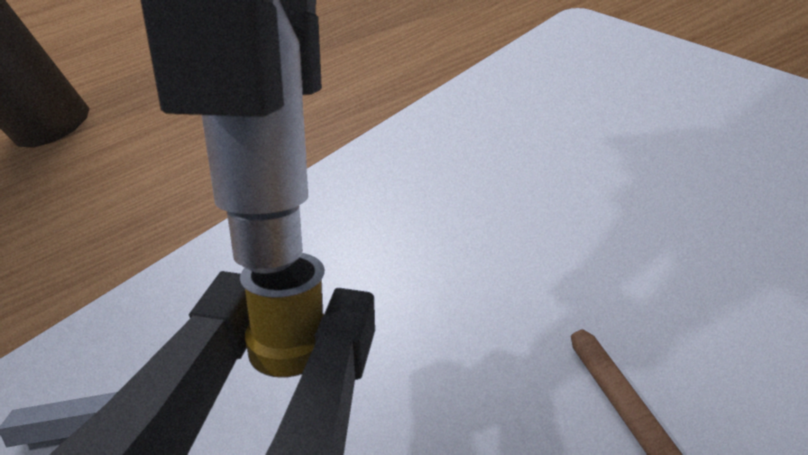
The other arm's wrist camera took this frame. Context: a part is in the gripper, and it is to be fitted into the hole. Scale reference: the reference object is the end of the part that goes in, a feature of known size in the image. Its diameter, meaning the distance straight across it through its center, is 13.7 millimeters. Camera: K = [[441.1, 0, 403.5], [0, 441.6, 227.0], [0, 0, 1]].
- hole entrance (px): (283, 272)
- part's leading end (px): (269, 261)
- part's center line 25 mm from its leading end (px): (256, 141)
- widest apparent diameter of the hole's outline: 65 px
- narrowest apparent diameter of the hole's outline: 34 px
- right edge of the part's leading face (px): (293, 259)
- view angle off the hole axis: 57°
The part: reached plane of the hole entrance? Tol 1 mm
no
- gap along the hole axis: 7 mm
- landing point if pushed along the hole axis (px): (272, 289)
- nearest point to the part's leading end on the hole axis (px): (281, 245)
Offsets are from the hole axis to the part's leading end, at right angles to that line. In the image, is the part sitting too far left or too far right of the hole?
Left
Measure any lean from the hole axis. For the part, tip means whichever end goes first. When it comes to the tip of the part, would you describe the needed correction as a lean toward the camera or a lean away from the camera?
Away
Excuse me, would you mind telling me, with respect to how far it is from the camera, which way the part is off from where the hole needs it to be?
Too near the camera
